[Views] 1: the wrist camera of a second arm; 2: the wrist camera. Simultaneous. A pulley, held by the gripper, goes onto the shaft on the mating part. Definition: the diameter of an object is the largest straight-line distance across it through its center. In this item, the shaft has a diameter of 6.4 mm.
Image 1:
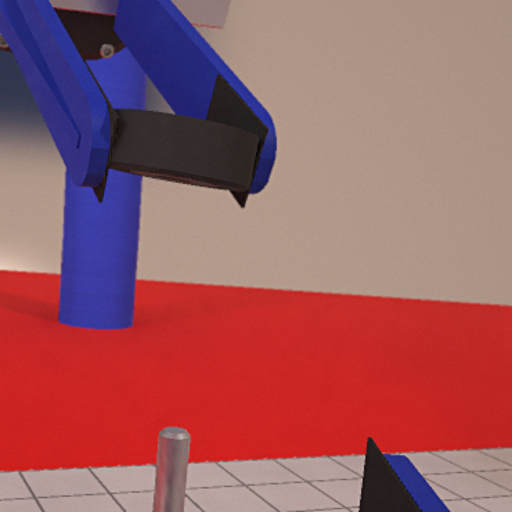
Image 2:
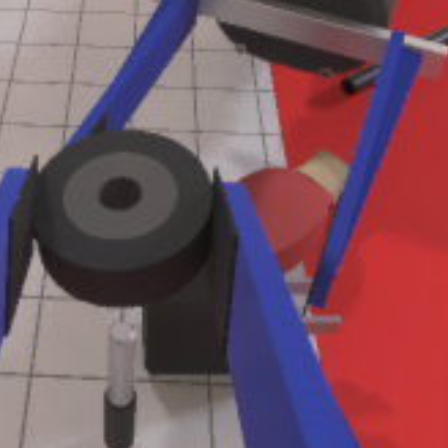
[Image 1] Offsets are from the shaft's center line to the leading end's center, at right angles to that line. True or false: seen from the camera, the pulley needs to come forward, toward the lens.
True
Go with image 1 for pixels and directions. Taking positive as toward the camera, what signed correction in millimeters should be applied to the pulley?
+10.1 mm
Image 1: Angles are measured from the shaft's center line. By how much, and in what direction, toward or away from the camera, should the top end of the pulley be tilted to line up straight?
2° toward the camera
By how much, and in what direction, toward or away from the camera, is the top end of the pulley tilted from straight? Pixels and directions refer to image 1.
2° away from the camera
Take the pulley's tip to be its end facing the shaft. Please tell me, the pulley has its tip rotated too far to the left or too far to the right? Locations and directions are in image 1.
Too far to the left.
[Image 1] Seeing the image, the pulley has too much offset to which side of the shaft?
The left
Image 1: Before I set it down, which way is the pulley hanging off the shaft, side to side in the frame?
Left
